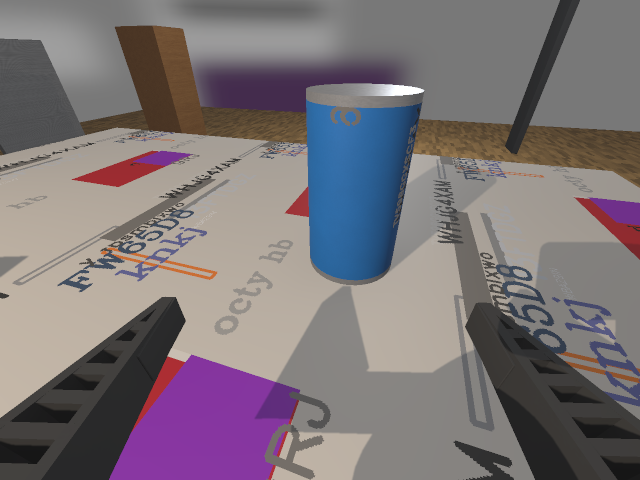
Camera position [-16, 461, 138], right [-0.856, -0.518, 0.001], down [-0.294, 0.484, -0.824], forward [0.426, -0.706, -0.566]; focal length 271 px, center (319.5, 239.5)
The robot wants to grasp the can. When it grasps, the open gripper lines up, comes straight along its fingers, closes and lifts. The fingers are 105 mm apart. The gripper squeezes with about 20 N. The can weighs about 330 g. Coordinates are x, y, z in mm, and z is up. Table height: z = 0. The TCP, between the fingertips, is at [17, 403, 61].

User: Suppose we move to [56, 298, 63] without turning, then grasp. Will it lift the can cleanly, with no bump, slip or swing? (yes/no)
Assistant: yes

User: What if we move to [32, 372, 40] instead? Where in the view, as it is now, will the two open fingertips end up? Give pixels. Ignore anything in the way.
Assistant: [226, 284] and [432, 288]

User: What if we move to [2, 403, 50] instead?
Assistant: [215, 346] and [505, 352]

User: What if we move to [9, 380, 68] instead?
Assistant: [239, 267] and [503, 271]

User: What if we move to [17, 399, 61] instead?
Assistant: [191, 301] and [471, 307]
